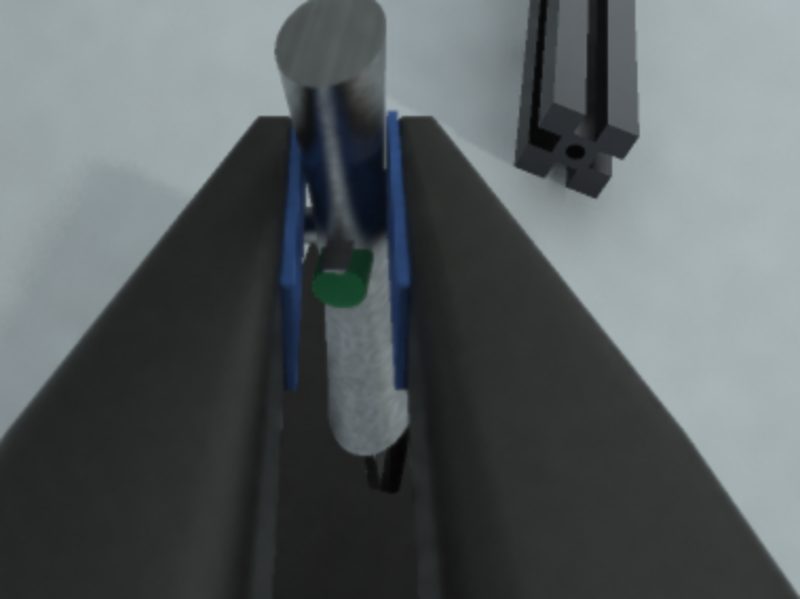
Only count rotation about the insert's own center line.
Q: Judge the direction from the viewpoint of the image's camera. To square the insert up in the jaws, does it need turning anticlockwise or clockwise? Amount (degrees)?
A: anticlockwise, 9°

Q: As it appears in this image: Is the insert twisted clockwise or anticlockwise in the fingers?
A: clockwise

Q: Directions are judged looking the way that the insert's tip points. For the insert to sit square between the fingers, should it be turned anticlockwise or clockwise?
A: anticlockwise
